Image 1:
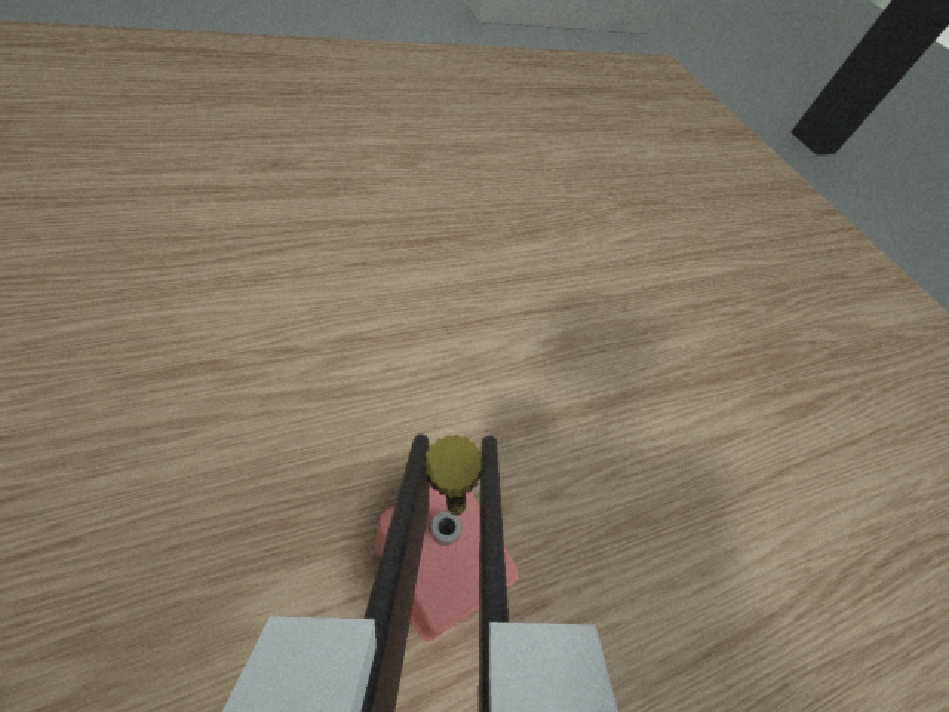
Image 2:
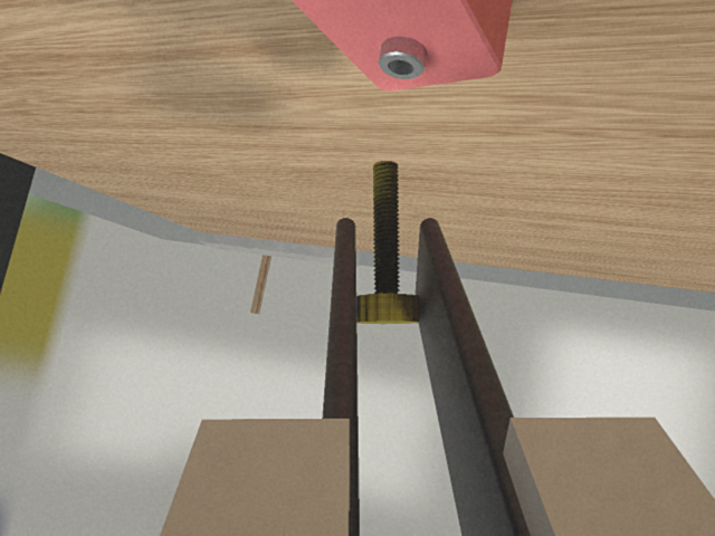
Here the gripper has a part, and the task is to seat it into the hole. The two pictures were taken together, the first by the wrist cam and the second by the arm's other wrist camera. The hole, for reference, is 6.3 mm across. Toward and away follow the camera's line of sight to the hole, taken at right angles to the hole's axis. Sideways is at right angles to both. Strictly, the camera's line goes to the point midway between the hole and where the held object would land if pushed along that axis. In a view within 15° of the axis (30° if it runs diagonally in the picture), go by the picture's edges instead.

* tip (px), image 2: (385, 164)
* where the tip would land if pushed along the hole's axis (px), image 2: (404, 66)
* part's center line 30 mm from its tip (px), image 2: (387, 296)
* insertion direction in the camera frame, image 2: [0.18, -0.97, 0.13]
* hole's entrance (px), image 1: (446, 526)
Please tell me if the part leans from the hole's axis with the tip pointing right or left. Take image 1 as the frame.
right
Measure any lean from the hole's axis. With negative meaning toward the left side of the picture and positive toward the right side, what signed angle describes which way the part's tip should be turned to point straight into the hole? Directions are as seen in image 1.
-9°
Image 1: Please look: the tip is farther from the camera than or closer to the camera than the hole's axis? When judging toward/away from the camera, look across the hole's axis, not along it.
closer
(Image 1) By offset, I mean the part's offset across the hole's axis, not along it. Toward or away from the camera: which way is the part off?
Toward the camera
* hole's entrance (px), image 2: (400, 67)
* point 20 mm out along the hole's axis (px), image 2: (385, 147)
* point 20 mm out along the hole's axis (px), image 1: (456, 508)
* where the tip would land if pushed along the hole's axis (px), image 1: (444, 528)
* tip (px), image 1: (456, 506)
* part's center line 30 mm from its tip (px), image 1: (454, 469)
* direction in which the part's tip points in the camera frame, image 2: [0.00, -0.99, 0.15]
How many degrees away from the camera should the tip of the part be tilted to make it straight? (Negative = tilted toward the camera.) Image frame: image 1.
-6°
